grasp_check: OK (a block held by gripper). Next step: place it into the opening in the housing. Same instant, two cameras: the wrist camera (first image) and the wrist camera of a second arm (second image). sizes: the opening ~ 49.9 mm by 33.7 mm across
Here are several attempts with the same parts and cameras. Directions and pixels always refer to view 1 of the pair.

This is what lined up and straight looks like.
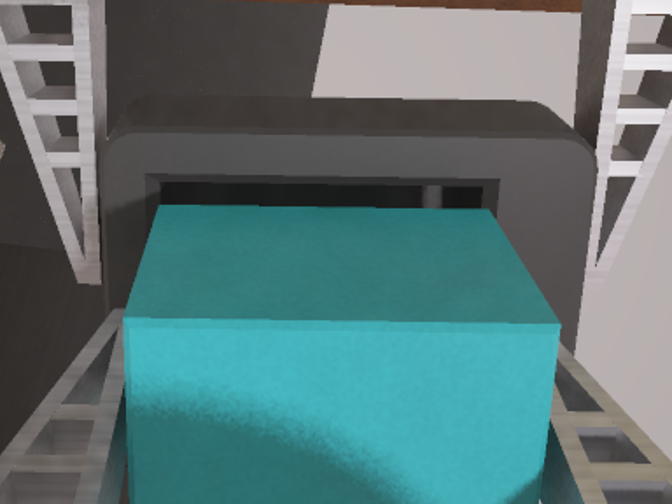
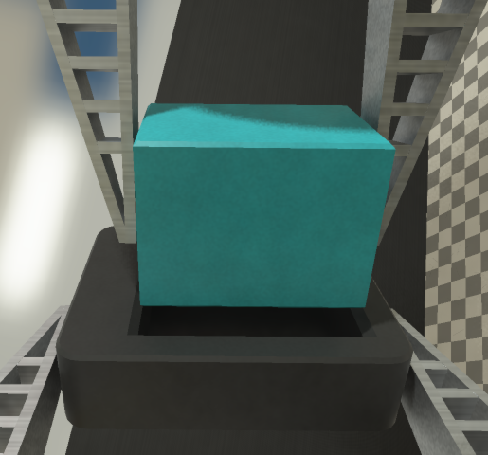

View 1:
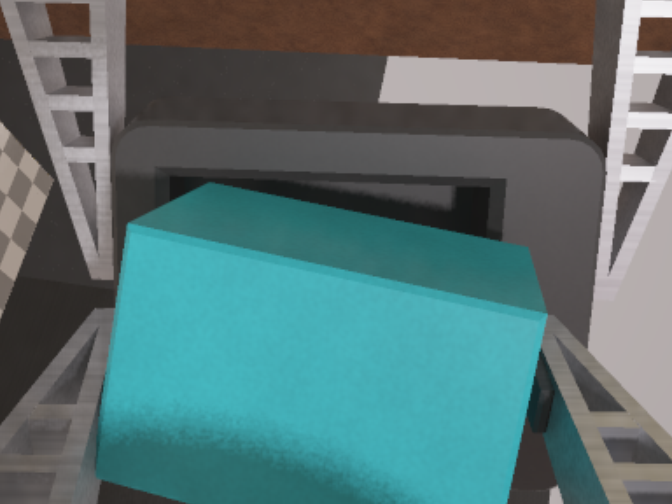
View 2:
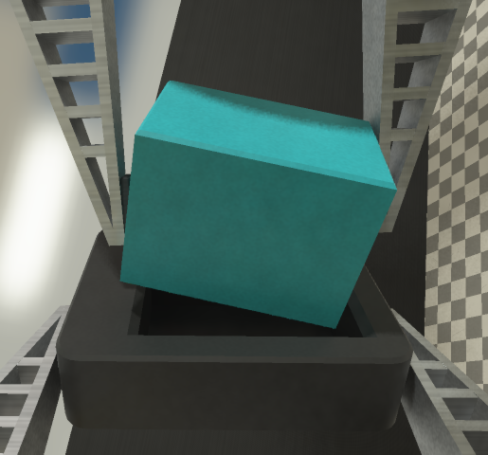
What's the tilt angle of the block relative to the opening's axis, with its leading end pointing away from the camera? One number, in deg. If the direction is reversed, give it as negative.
8.1
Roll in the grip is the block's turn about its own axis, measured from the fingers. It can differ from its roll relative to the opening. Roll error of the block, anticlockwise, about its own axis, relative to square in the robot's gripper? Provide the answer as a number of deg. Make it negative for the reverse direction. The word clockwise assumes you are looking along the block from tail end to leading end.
-8.7
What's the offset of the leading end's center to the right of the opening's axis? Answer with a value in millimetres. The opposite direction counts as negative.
3.2
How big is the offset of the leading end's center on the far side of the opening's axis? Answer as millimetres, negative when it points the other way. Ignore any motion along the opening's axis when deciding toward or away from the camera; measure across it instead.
2.1
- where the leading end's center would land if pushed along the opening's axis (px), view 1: (345, 299)
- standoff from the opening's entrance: 5.7 mm
